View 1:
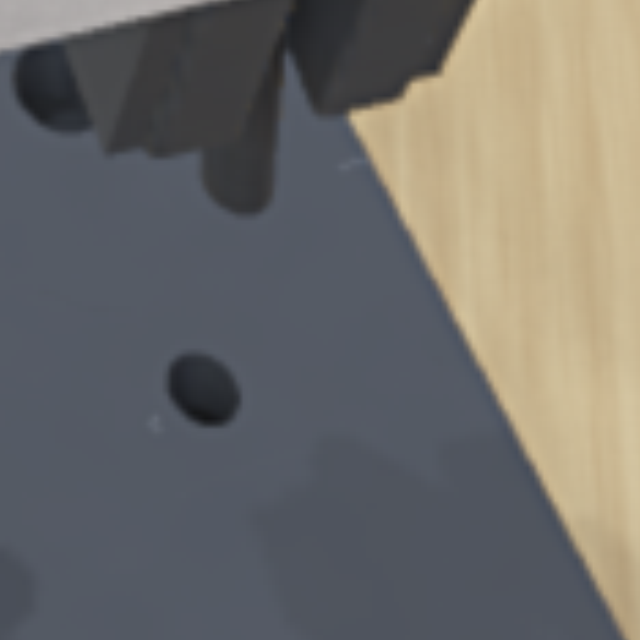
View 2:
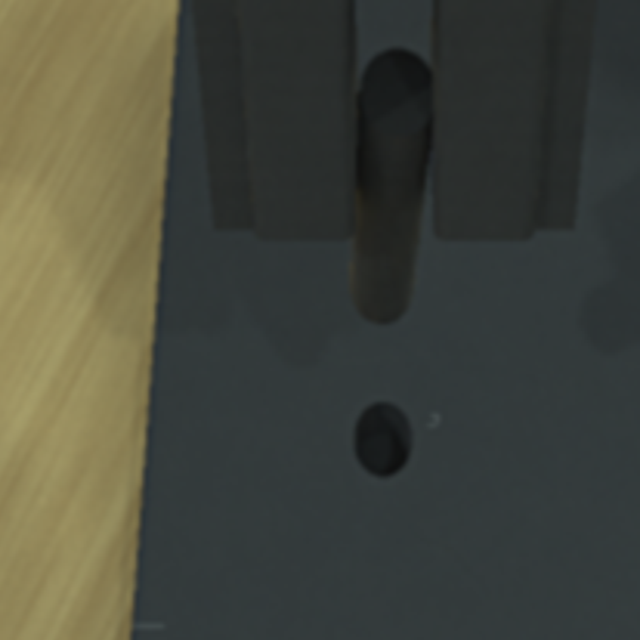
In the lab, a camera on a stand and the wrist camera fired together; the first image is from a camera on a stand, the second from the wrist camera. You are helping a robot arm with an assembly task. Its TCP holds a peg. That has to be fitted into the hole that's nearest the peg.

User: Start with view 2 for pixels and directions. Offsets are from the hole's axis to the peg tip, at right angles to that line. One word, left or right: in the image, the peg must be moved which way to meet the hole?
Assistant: right
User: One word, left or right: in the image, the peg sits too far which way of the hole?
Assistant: left
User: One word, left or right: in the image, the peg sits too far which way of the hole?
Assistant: left
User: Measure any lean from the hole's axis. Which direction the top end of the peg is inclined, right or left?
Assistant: It is inclined to the right.
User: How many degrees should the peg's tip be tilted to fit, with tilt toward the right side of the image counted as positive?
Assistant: 2°
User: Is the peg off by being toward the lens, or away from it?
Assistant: Away from the lens, 1.3 mm.
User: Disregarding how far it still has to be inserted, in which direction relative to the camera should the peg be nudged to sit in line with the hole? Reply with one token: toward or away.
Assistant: toward
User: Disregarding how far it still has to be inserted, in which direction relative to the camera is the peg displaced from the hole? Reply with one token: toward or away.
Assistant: away
